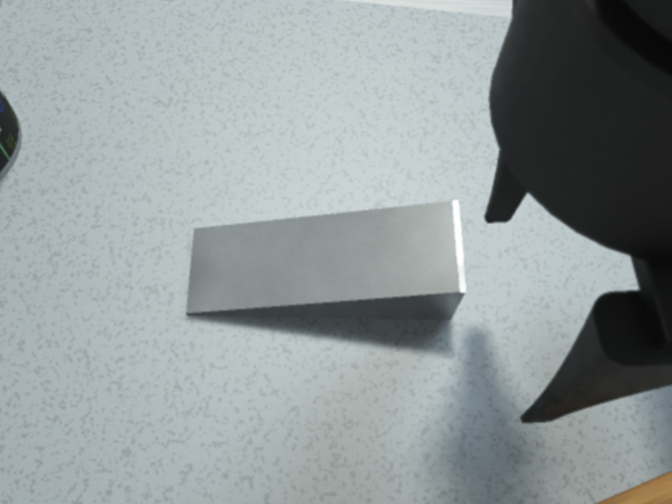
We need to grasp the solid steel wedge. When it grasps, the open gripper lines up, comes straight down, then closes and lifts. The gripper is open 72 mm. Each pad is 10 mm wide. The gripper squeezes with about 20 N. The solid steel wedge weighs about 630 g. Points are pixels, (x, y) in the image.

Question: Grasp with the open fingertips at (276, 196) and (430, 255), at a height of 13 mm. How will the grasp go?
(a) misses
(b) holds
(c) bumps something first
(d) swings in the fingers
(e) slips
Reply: c
